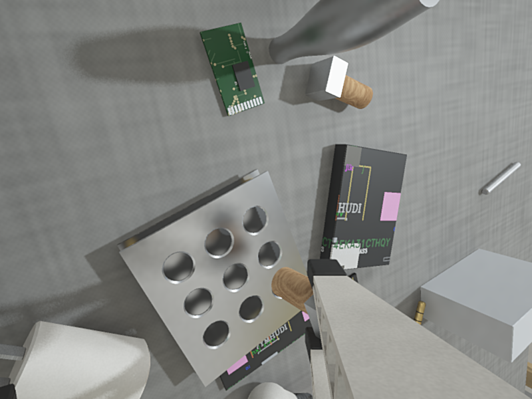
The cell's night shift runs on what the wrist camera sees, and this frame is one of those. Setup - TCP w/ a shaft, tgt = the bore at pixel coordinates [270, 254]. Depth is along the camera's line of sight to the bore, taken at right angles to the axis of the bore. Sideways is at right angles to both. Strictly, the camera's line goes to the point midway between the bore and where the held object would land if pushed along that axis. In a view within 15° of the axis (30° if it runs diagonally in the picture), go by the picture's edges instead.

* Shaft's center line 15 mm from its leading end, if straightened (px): [301, 294]
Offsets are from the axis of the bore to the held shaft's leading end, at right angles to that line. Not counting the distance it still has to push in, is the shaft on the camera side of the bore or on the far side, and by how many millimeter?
On the camera side, 5 mm.
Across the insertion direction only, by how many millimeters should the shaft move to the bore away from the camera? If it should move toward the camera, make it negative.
+5 mm
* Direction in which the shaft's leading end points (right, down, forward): [-0.60, -0.16, 0.78]
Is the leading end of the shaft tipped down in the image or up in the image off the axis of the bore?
Down
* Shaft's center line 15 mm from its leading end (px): [304, 293]
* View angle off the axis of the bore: 36°
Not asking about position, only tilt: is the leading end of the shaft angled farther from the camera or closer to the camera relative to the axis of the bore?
Closer
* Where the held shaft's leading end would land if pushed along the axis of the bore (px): [256, 262]
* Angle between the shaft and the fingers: 36°
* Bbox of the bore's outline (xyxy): [258, 241, 281, 266]
